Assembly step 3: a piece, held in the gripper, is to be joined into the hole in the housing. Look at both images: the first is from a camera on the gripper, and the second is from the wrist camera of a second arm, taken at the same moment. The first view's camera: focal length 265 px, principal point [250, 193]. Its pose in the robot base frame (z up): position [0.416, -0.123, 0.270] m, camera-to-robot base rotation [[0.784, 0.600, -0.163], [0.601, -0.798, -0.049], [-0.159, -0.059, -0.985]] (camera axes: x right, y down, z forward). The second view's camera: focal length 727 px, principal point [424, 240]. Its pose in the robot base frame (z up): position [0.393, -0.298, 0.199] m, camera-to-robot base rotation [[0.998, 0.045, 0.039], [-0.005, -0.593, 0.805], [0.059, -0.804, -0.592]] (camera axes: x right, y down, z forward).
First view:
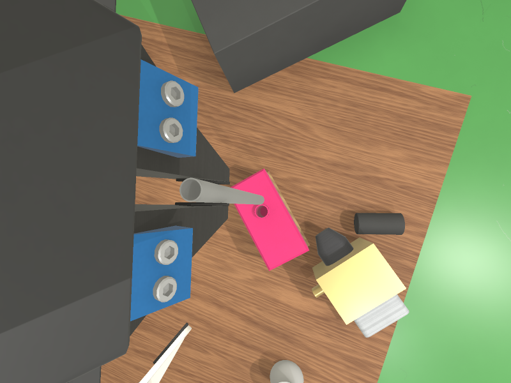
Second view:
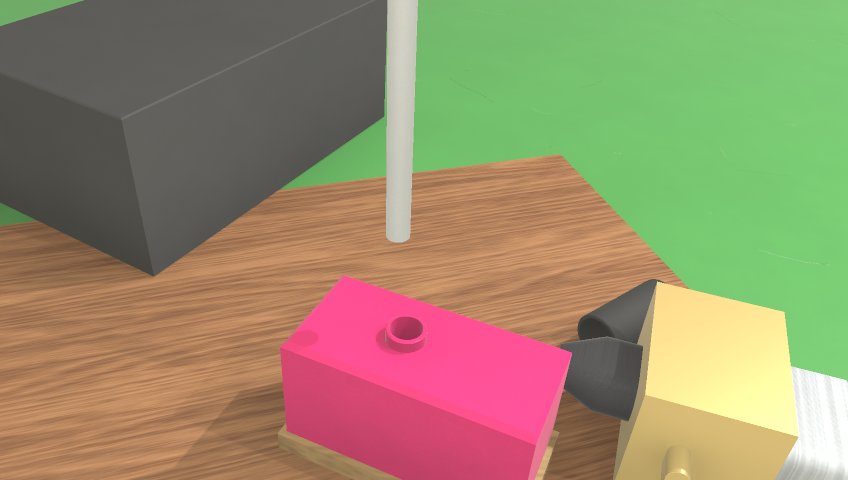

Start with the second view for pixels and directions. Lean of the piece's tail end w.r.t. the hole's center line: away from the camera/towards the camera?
Towards

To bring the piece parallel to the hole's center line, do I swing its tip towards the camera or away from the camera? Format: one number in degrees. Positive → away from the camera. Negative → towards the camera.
-2

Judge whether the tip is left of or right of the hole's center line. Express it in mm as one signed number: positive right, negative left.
-4

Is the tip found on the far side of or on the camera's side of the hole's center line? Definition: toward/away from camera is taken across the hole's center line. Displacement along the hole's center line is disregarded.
Far side

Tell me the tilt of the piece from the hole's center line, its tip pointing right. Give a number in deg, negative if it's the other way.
1

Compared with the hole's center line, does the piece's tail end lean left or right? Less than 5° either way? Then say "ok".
ok

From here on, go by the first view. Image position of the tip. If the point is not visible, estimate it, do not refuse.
[259, 199]

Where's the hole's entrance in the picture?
[261, 211]

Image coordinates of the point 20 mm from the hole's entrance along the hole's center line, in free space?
[258, 211]

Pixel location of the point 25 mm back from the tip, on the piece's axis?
[253, 199]

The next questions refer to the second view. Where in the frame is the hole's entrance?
[406, 328]

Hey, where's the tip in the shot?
[398, 235]

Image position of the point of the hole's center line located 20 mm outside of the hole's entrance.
[409, 275]

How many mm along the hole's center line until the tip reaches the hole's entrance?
28 mm

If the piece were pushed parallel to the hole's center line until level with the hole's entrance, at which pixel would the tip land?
[394, 309]

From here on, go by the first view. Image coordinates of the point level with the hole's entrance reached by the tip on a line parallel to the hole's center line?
[263, 201]
